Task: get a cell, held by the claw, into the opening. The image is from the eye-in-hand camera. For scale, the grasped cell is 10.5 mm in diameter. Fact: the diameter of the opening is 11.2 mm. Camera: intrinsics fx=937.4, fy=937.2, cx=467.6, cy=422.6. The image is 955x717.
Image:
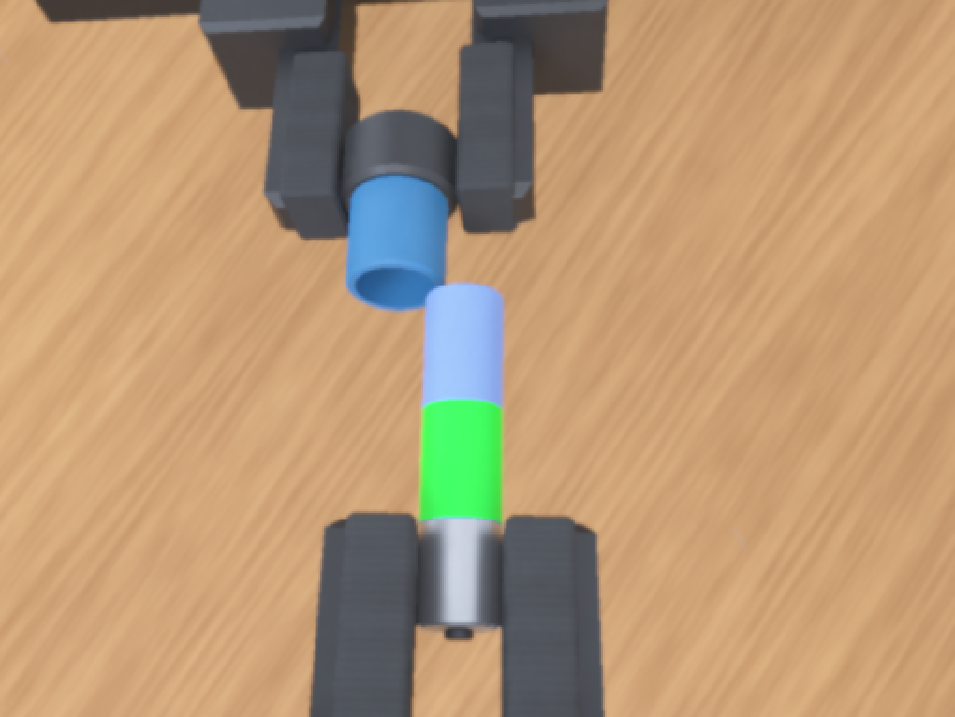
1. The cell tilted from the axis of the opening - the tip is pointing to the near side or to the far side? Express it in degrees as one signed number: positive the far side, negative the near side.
-3

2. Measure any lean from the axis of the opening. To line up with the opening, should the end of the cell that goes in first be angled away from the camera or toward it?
away

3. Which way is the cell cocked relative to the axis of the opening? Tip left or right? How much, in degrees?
0°

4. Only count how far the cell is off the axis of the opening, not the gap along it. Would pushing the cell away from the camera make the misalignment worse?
No

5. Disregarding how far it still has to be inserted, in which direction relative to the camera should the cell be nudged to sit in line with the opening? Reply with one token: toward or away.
away

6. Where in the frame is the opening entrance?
[395, 288]

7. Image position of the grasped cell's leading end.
[464, 298]

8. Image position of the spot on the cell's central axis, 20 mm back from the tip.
[462, 439]

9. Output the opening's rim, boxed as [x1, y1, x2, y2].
[354, 267, 436, 307]

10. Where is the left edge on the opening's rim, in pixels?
[354, 286]

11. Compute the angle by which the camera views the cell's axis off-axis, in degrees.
64

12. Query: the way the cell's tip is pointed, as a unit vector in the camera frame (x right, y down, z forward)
[0.02, -0.95, 0.31]

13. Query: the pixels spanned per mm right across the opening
7.3

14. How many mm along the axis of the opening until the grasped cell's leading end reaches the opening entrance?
2.2 mm

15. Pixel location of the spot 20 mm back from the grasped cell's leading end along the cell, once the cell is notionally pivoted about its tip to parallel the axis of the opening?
[462, 436]

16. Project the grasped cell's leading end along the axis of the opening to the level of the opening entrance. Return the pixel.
[465, 284]

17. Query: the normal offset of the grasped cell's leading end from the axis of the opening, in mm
9.7
